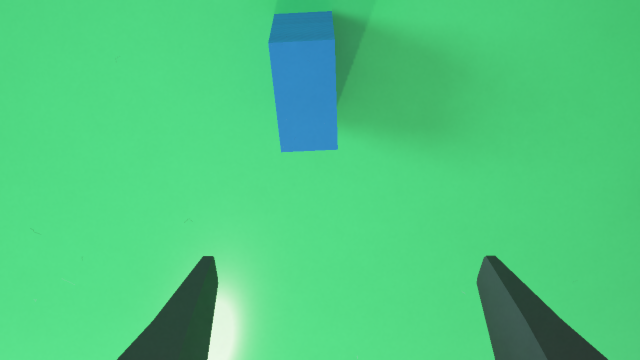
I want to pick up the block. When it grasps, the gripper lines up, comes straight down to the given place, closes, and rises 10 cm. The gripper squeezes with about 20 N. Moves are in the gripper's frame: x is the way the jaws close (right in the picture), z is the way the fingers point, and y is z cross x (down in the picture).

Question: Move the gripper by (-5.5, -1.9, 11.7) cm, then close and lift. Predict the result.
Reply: A finger hits the block on the way in.

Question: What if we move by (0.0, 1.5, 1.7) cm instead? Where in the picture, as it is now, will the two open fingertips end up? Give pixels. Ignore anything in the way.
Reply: (229, 260) and (457, 260)

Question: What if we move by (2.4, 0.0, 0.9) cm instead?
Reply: (293, 248) and (544, 248)

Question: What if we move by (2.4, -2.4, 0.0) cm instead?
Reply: (290, 209) and (582, 210)

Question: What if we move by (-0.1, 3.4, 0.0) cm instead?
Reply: (225, 333) and (456, 332)
